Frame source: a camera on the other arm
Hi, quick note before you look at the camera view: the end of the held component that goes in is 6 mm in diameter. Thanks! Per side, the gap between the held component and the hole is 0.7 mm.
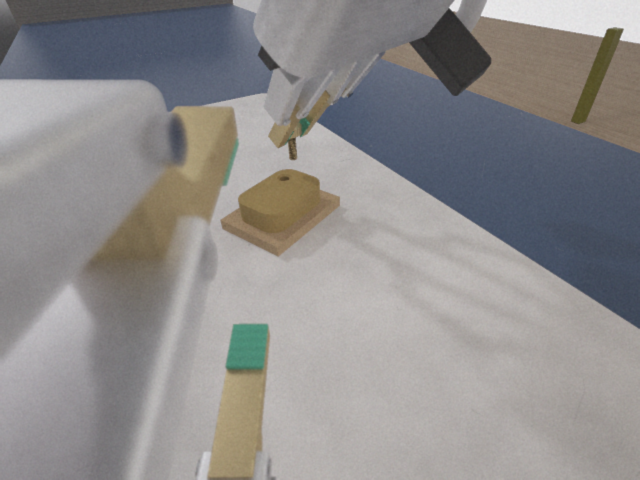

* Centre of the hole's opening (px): (284, 177)
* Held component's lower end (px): (293, 158)
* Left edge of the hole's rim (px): (279, 177)
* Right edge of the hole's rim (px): (289, 176)
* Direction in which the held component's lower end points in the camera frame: [0.03, 0.74, 0.67]
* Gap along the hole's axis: 11.0 mm
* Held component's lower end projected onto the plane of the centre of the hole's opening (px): (294, 172)
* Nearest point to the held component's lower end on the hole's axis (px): (282, 163)

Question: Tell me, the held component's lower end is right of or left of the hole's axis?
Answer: Right

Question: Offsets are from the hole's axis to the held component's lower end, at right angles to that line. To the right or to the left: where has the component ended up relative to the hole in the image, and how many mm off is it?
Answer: To the right, 7.6 mm

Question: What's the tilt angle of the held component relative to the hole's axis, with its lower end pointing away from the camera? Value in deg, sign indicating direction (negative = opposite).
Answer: 4

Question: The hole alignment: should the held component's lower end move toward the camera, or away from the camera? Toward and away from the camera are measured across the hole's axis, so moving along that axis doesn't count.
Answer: Toward
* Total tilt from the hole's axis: 4°
